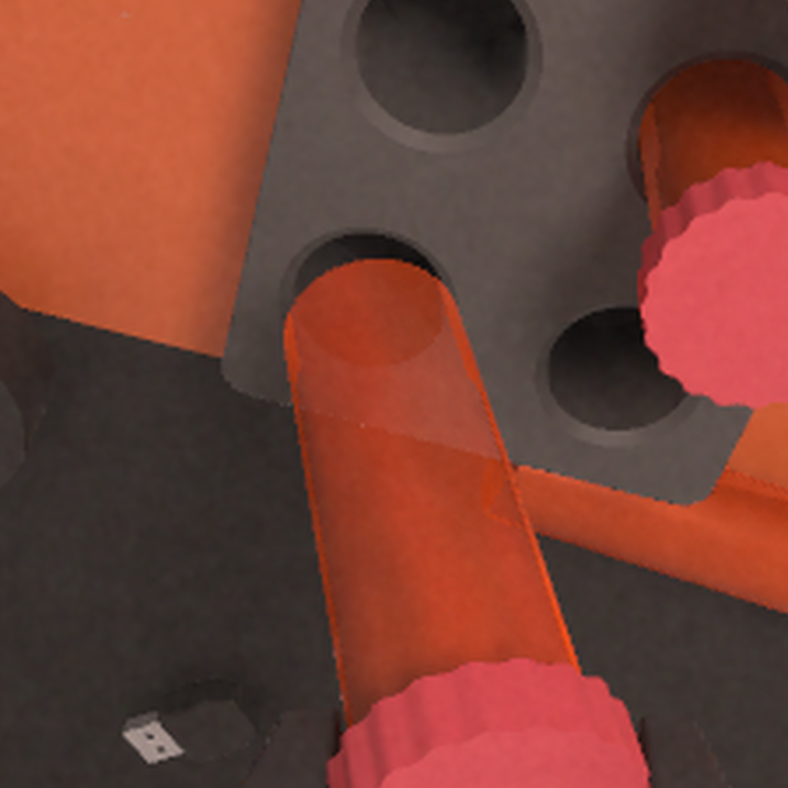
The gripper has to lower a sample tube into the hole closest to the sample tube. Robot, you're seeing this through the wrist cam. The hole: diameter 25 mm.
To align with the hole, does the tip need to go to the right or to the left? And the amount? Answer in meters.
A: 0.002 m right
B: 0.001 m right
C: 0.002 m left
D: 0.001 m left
D
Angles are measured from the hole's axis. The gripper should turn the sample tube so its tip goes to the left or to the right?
So the tip goes to the right.
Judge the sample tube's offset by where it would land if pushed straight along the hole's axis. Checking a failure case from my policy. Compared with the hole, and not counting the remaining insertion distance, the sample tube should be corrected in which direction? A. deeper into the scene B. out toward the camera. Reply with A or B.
A
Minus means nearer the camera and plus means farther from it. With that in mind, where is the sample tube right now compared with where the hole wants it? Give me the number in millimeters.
-15 mm
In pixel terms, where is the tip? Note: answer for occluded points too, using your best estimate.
(372, 331)
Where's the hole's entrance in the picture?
(368, 308)
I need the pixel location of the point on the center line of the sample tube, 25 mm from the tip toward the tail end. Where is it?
(400, 445)
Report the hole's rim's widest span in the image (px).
156
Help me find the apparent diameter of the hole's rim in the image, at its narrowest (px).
132
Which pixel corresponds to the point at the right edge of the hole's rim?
(444, 322)
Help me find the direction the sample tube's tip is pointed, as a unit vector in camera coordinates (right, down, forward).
[-0.23, -0.64, 0.73]
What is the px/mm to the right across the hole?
6.3
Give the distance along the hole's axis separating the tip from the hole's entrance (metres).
0.030
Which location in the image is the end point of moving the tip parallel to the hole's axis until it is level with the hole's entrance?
(389, 229)
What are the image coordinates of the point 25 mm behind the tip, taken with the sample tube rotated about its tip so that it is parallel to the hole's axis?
(354, 439)
